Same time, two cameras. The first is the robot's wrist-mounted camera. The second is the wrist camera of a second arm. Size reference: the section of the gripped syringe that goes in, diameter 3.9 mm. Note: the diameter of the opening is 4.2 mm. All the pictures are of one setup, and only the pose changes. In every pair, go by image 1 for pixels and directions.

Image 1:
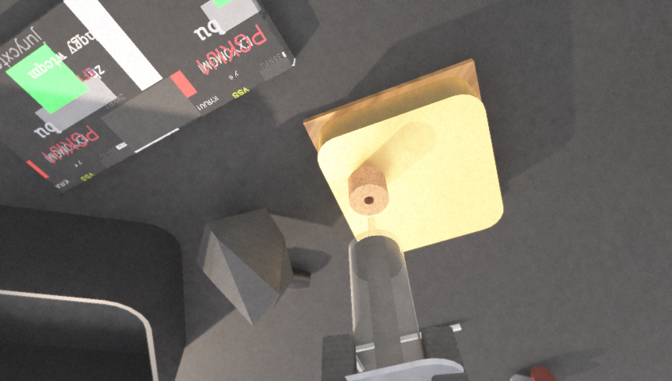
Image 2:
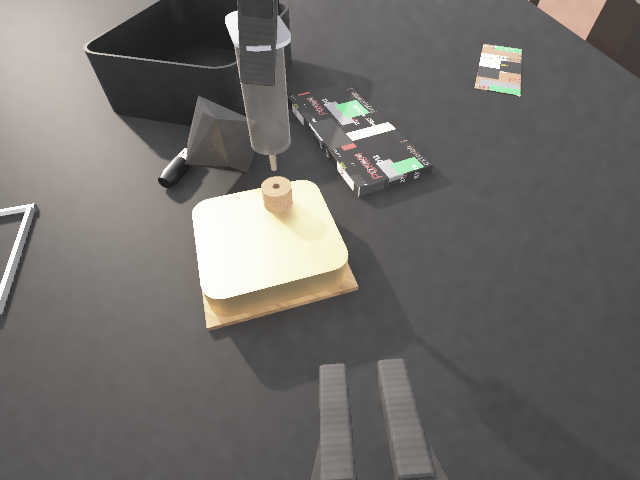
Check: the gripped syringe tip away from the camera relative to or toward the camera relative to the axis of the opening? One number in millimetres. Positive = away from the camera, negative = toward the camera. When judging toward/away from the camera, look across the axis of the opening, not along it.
0

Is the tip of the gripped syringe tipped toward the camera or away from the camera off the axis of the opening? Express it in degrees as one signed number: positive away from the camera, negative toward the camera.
0

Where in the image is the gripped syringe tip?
(371, 219)

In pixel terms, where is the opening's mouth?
(369, 200)

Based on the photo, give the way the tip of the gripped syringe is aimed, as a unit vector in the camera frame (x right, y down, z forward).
[-0.02, -0.61, 0.79]

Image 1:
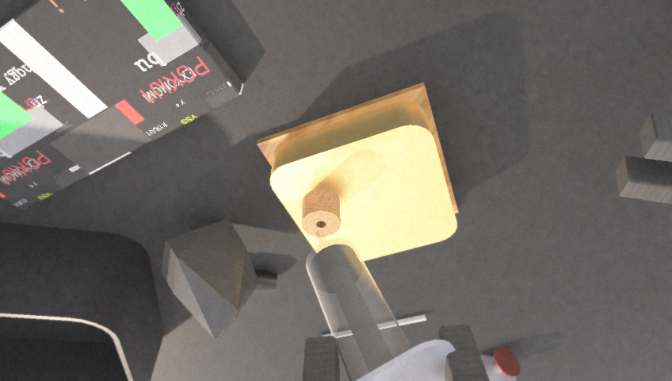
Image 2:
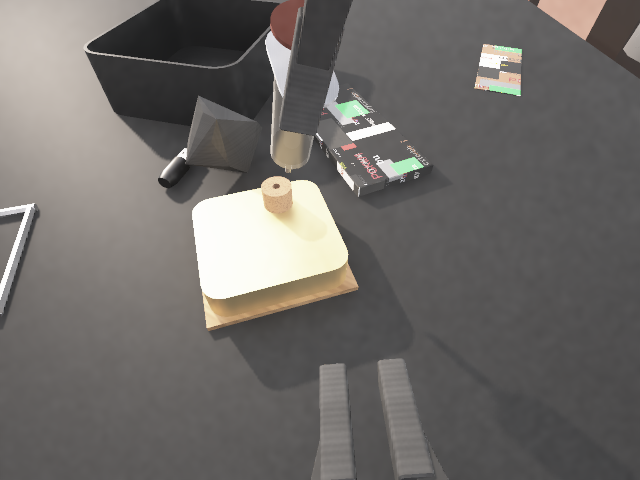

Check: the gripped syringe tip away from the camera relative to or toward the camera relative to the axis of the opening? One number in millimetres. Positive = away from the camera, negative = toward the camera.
-7

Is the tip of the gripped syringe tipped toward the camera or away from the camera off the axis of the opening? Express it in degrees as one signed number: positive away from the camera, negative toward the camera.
11

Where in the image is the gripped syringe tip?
(319, 232)

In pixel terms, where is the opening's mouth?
(321, 224)

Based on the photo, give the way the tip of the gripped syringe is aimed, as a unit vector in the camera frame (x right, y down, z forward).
[-0.32, -0.52, 0.79]

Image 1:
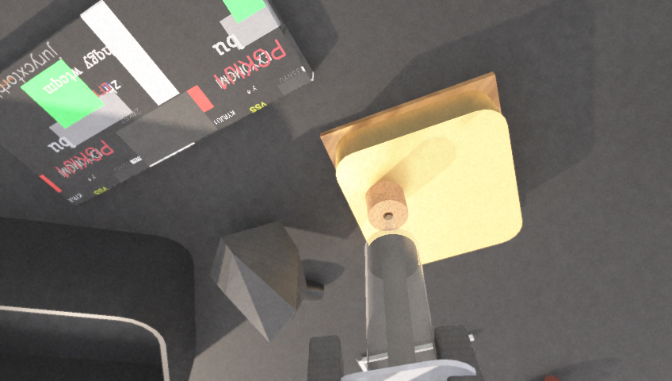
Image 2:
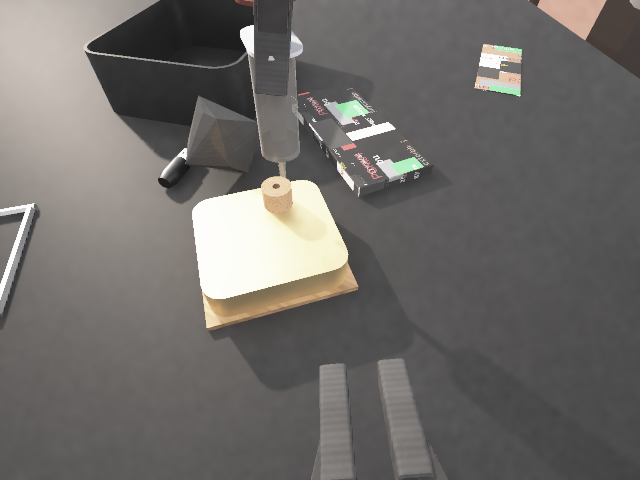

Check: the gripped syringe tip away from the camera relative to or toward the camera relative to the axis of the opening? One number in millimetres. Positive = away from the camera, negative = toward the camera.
-4

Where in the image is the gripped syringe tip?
(389, 218)

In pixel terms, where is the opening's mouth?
(388, 216)

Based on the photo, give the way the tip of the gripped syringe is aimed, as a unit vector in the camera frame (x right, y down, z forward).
[0.04, -0.61, 0.79]

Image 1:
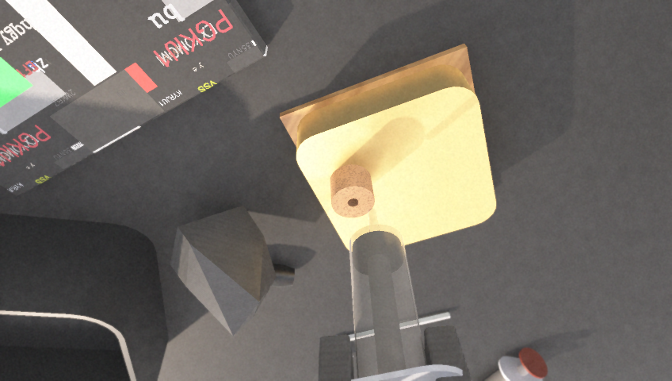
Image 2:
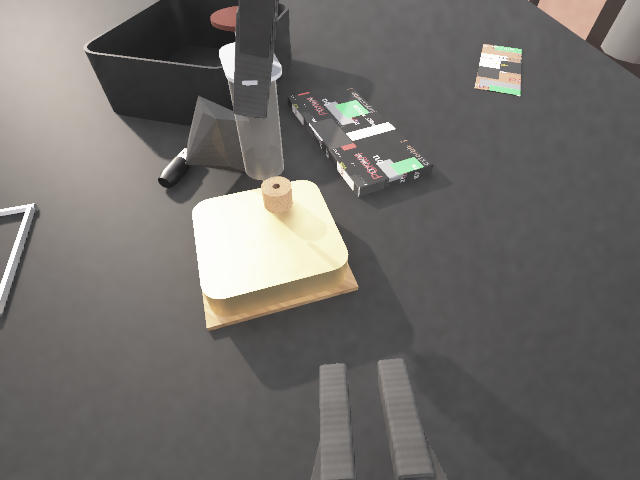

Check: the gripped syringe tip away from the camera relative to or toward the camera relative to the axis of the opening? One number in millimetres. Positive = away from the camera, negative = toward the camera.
4

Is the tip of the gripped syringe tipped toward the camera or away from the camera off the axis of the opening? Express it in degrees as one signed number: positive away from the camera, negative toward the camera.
0

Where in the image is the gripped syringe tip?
(372, 211)

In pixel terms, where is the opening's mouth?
(353, 202)

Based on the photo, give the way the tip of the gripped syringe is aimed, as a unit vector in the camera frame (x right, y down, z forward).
[-0.03, -0.67, 0.74]

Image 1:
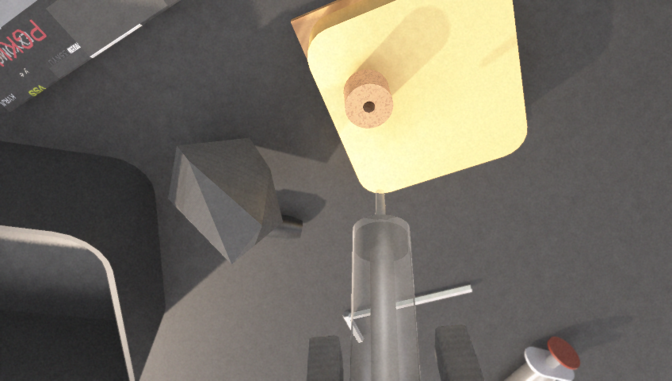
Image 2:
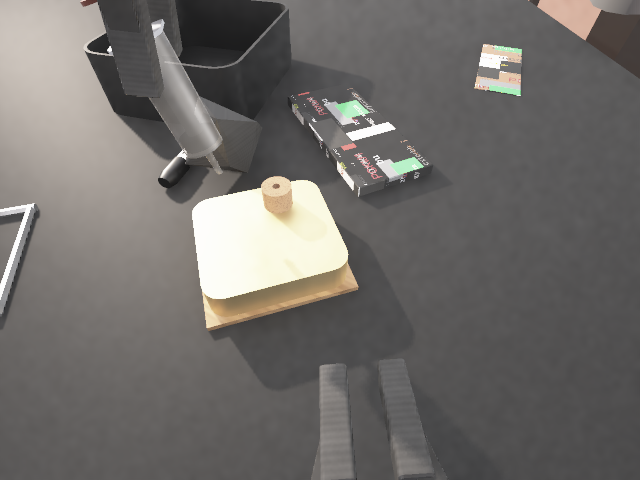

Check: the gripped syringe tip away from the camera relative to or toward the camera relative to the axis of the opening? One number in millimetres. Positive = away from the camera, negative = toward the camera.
28

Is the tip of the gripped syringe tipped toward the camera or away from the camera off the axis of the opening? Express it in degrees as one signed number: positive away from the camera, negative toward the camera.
-16

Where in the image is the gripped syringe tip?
(380, 191)

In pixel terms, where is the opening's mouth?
(369, 107)

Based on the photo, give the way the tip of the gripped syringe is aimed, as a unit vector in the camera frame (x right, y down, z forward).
[0.04, -0.81, 0.58]

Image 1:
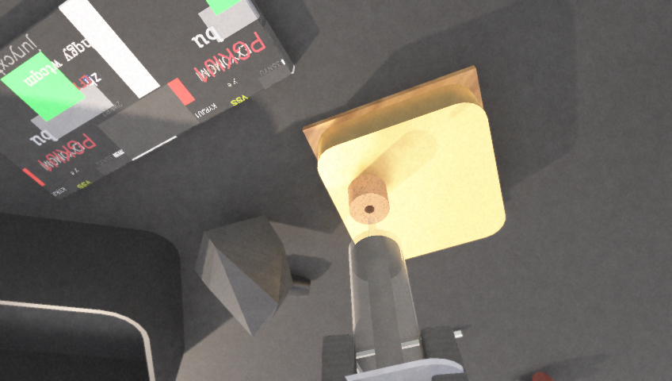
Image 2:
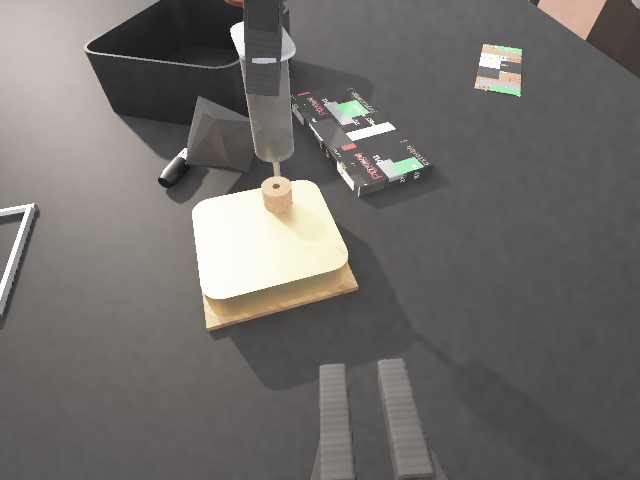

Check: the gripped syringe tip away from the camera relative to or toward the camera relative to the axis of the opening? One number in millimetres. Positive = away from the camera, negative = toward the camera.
-1

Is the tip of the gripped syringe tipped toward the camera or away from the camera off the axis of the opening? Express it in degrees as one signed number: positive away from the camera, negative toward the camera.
0

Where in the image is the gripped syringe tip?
(371, 219)

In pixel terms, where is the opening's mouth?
(369, 209)

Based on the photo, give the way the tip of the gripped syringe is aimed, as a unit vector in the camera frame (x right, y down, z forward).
[-0.02, -0.61, 0.79]
